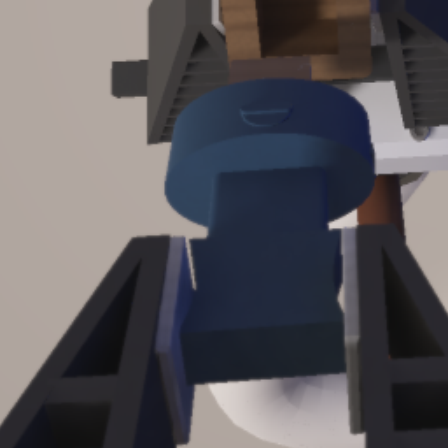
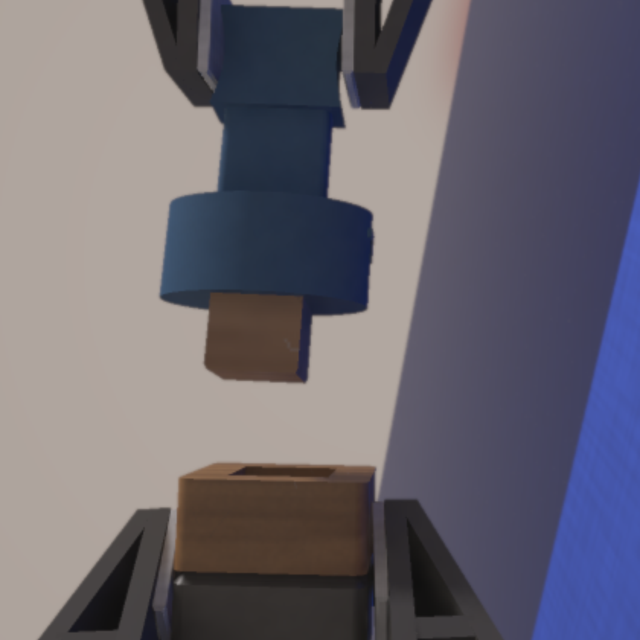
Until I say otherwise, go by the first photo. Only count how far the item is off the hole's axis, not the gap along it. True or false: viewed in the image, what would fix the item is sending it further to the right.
True
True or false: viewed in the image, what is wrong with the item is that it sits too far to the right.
False
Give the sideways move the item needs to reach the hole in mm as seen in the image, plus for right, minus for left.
+3.3 mm
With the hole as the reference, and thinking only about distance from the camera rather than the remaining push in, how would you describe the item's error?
Further from the camera than the target
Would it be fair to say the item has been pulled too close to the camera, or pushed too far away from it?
pushed
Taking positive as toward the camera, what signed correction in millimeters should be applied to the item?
+3.0 mm
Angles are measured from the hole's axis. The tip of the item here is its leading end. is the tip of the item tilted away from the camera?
yes
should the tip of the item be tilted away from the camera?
no
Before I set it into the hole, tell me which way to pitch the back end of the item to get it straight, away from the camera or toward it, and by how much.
Away from the camera by 7°
